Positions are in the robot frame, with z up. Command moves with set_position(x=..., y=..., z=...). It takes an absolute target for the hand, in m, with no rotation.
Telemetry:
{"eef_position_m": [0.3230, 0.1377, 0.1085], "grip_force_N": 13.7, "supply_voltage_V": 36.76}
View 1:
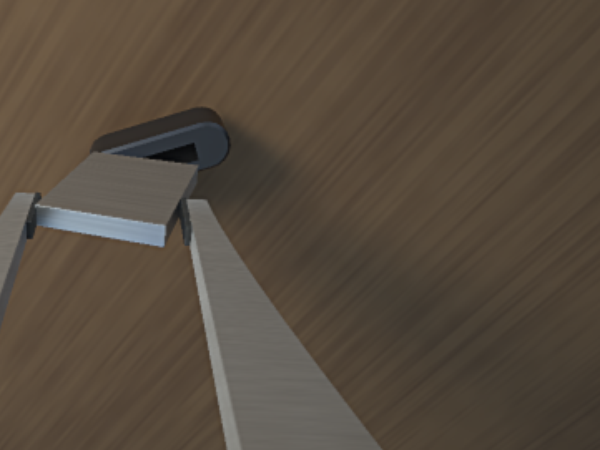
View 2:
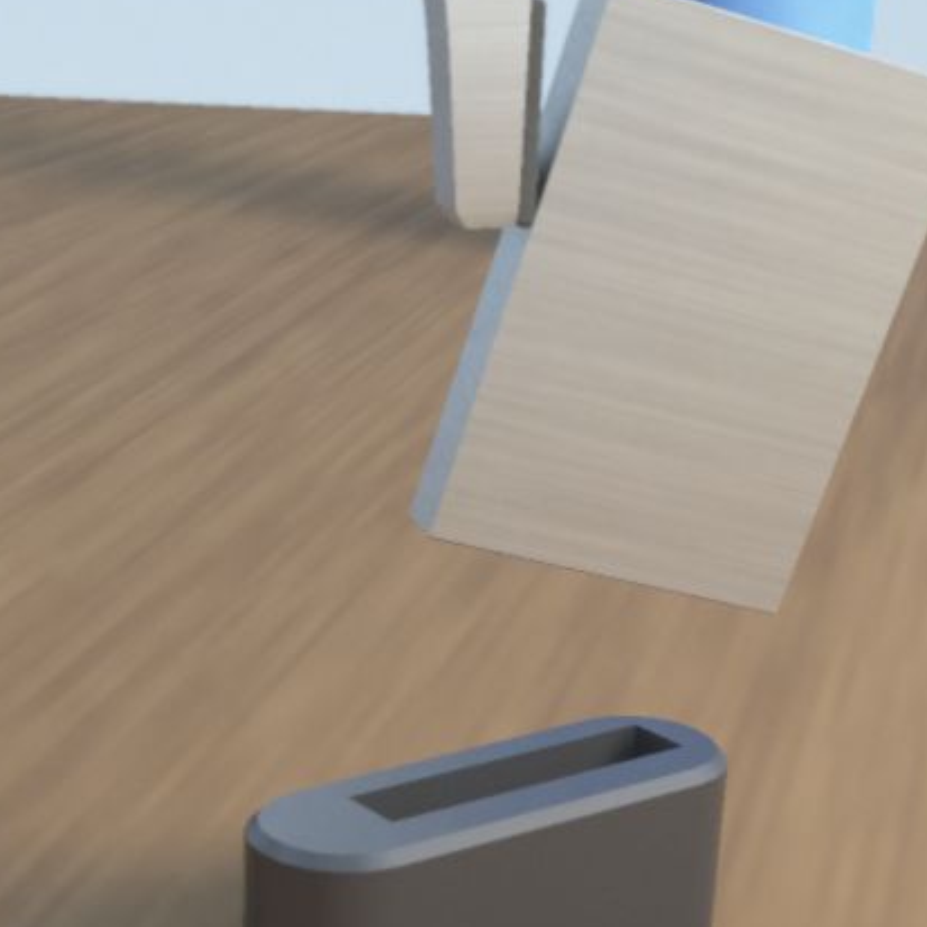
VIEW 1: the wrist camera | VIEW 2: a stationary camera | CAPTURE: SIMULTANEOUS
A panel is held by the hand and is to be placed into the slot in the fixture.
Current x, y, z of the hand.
[0.3230, 0.1377, 0.1085]
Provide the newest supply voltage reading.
36.76 V
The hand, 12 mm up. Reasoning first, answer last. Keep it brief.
Now at [0.3230, 0.1377, 0.1085]
Move by [0.0000, 0.0000, 0.0120]
x: 0.3230 + 0.0000 = 0.3230
y: 0.1377 + 0.0000 = 0.1377
z: 0.1085 + 0.0120 = 0.1205
Answer: set_position(x=0.3230, y=0.1377, z=0.1205)
